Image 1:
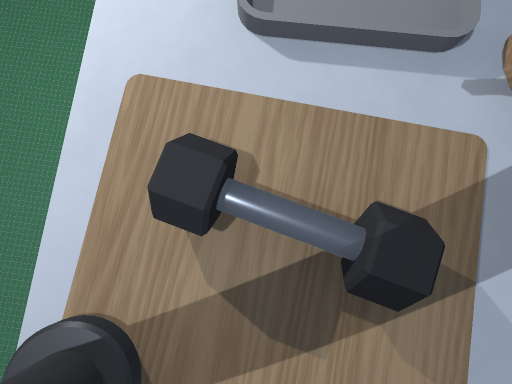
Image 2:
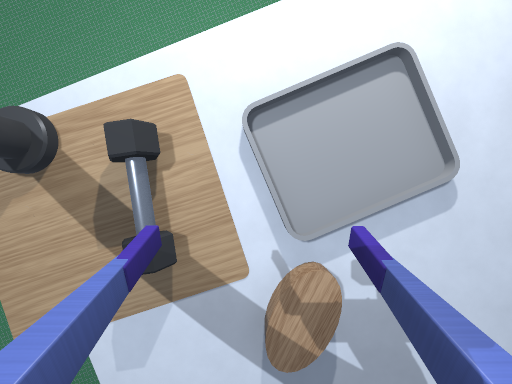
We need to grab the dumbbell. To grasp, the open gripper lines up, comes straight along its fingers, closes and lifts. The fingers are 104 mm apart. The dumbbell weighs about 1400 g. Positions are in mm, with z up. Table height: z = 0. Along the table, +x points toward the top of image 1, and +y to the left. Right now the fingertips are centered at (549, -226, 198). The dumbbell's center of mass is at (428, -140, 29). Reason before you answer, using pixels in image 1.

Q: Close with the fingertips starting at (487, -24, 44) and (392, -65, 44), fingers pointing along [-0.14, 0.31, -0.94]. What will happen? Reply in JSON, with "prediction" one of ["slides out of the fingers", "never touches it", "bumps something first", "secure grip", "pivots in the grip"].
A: Open fingertips: (118, 129) and (174, 274)
Their height above the table: 44 mm
Way in: clear.
The fingers overlap it by 16 mm from their tips.
They meet a corner or a slope.
That's too steep for friction to hold.
Answer: {"prediction": "slides out of the fingers"}
